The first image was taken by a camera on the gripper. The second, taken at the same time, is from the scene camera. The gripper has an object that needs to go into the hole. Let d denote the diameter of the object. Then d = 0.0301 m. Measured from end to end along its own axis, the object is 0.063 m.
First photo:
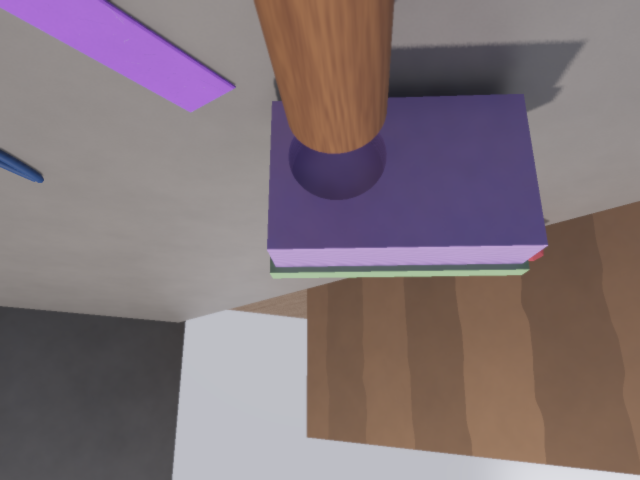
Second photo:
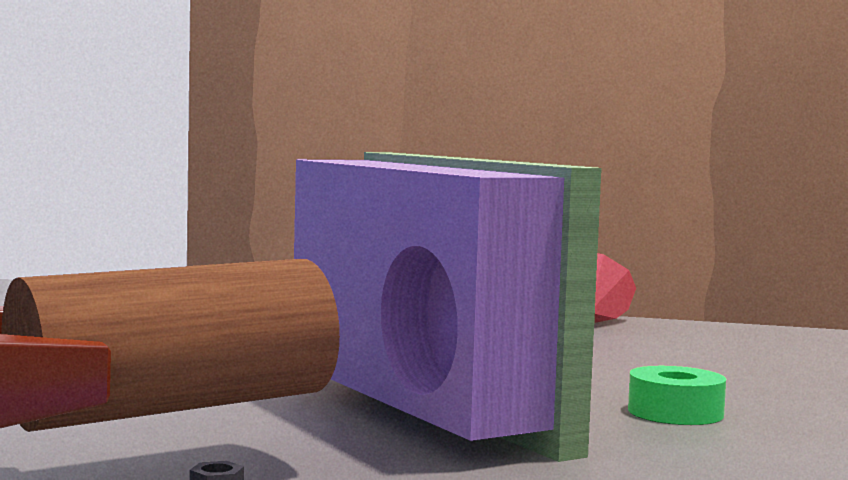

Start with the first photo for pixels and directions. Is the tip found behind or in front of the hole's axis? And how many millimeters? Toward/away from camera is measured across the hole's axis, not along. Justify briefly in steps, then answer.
The first photo: tip at [336, 109], hole at [337, 154]
The second photo: tip at [305, 325], hole at [417, 320]
Let g be the gap along the axis, d the offset away from the first photo's camera, and s the offset to the right in the first photo
s ≈ 0.0 mm
In the first photo it looks 13.4 mm out along the axis: 0.47 g + 0.88 d = 13.4
In the second photo it looks 25.0 mm out along the axis: 0.86 g + 0.1 d + 0.5 s = 25.0
Solving: g = 29.1 mm, d = -0.3 mm
=> in front, 0.3 mm
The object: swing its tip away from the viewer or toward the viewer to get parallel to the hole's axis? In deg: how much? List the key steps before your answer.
Tip at [336, 109]
30 mm back along its center line: [328, 34]
If it were straight, that would be at [334, 36]
The difference has a component of 2.2 px away from the viewer
At about 3.42 px/mm, that's 2.2 / 3.42 = 0.6 mm
Its back end leans asin(0.6 / 30) = 1° that way, so its tip points toward the viewer
=> away, 1 degree
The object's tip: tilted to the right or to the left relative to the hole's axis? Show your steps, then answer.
Tip at [336, 109]
30 mm back along its center line: [328, 34]
If it were straight, that would be at [334, 36]
The difference has a component of 6.2 px to the left
At about 4.2 px/mm, that's 6.2 / 4.2 = 1.5 mm
Its back end leans asin(1.5 / 30) = 3° that way, so its tip points to the right
=> right
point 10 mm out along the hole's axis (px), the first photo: [337, 140]
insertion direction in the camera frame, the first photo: [0.05, 0.31, 0.95]
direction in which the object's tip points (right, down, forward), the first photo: [0.09, 0.33, 0.94]
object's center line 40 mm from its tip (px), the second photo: [133, 343]
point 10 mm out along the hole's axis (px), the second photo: [380, 322]
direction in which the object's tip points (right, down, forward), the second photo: [0.83, -0.05, 0.56]
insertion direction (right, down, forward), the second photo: [0.85, -0.02, 0.52]
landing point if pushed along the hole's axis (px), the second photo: [417, 318]
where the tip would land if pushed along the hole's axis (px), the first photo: [337, 155]
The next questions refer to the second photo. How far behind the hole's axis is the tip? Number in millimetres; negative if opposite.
-0.1
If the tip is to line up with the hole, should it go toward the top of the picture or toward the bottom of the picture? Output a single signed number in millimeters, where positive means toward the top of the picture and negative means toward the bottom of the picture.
-0.4
